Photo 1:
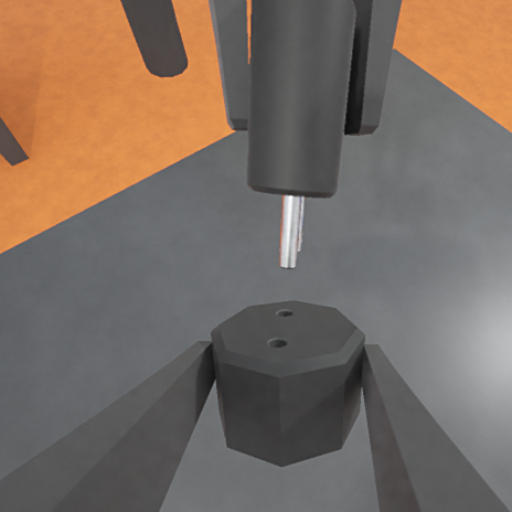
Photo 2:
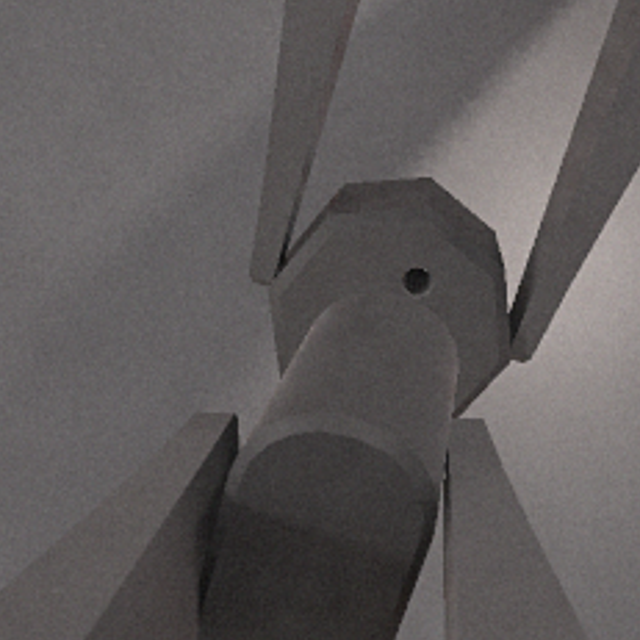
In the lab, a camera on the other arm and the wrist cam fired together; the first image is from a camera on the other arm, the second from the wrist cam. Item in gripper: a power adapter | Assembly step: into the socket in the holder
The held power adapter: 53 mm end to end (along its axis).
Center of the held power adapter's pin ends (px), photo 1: (290, 258)
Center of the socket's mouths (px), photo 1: (281, 326)
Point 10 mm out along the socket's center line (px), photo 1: (281, 293)
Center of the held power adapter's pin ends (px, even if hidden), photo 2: (378, 372)
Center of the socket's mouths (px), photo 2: (400, 332)
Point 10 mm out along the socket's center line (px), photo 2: (398, 353)
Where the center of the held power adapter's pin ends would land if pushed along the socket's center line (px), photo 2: (385, 326)
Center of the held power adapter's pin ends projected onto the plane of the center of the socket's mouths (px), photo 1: (291, 326)

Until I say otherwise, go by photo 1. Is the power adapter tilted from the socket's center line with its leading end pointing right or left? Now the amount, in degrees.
4° left

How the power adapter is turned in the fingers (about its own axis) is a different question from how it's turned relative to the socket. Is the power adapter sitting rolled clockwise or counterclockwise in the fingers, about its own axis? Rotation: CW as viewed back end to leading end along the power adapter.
Clockwise

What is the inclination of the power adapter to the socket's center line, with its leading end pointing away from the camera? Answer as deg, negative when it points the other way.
-2

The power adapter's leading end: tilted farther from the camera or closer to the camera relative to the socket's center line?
Closer

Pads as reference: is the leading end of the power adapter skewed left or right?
Left

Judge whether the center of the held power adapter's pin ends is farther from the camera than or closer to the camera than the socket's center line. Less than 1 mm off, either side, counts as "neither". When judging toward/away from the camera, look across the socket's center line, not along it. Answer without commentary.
neither
